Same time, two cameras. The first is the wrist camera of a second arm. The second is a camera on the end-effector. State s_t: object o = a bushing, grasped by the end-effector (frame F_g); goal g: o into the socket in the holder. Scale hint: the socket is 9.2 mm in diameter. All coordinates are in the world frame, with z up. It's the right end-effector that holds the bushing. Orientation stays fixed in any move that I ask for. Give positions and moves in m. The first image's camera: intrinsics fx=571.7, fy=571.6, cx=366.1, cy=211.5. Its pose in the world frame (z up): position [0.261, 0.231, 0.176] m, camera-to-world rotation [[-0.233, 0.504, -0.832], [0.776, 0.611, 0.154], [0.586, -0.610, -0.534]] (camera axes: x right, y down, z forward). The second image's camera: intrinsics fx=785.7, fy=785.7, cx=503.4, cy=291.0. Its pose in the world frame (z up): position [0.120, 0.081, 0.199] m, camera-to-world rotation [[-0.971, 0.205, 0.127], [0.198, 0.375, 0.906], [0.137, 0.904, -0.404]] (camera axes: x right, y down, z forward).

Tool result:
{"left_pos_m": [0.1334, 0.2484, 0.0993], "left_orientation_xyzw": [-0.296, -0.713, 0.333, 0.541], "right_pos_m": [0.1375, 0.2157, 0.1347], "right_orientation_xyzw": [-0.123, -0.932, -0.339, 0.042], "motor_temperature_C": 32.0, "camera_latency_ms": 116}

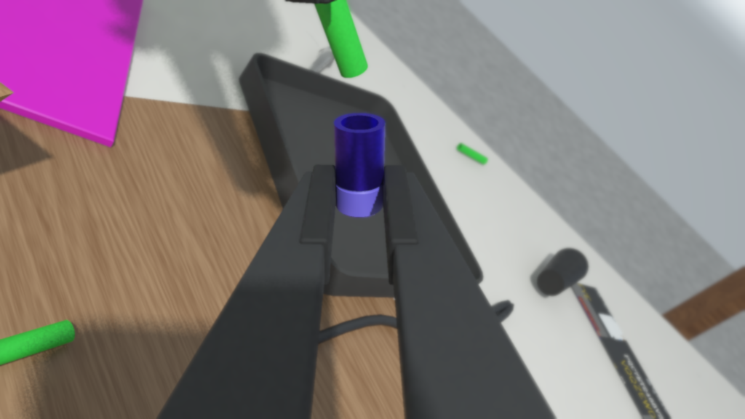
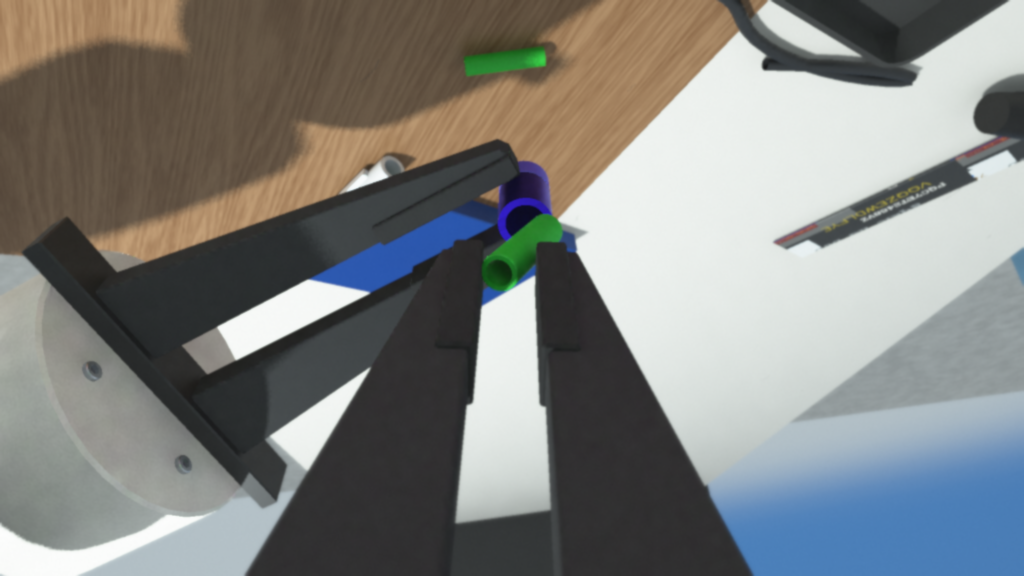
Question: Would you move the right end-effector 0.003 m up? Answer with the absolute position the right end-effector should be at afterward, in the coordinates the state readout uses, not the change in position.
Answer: [0.1375, 0.2157, 0.1377]
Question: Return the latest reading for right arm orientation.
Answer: [-0.123, -0.932, -0.339, 0.042]
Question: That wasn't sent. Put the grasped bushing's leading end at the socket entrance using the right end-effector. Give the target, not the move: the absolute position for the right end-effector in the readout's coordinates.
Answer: [0.1425, 0.2246, 0.1272]
